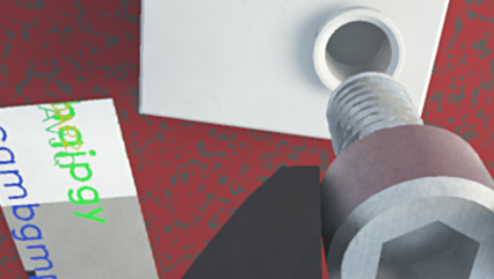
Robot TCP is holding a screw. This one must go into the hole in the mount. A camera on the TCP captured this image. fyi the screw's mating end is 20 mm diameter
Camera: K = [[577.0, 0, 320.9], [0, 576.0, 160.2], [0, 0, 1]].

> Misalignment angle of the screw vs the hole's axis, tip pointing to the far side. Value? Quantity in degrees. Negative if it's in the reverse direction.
-9
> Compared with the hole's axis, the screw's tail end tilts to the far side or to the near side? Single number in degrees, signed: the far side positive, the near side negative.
9
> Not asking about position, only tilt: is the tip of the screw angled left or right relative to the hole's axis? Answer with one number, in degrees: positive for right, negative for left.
-4
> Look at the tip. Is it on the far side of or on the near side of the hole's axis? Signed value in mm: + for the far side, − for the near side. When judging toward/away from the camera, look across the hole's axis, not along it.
1
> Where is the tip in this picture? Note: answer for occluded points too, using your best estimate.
(367, 108)
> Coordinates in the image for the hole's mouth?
(358, 56)
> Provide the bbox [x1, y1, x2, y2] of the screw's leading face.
[328, 72, 405, 141]
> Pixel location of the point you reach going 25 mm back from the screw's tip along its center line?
(389, 168)
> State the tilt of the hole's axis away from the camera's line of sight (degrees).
16
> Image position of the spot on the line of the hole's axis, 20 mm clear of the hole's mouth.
(363, 76)
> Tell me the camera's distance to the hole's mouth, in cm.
17.5 cm
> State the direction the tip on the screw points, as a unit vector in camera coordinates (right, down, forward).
[-0.11, -0.54, 0.83]
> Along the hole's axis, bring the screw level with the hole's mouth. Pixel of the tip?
(355, 58)
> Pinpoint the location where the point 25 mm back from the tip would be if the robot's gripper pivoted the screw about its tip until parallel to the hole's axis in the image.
(378, 153)
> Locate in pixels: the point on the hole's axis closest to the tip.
(371, 104)
